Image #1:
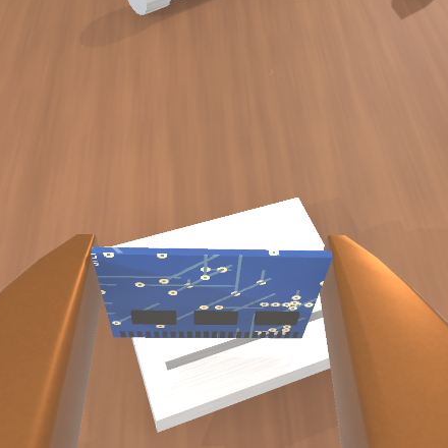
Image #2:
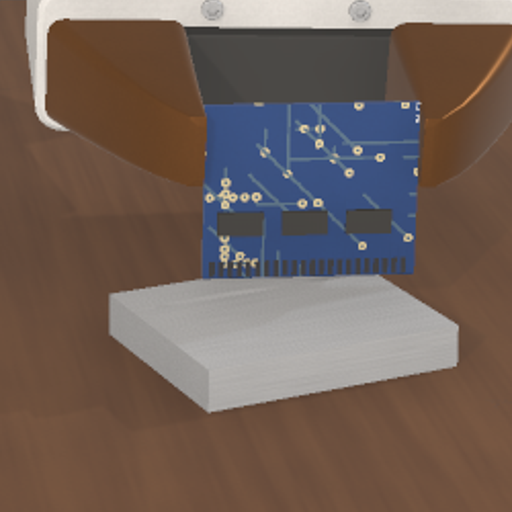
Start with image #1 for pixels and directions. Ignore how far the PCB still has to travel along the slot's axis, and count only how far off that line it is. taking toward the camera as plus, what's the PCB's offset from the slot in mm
+3.1 mm
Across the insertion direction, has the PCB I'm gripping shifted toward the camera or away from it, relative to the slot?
It has shifted toward the camera.
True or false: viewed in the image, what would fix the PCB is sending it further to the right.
True
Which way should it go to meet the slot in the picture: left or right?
Right
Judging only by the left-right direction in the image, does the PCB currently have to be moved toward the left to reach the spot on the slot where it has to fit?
No
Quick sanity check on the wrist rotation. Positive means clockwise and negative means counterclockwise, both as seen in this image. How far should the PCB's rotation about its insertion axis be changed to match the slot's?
-20°
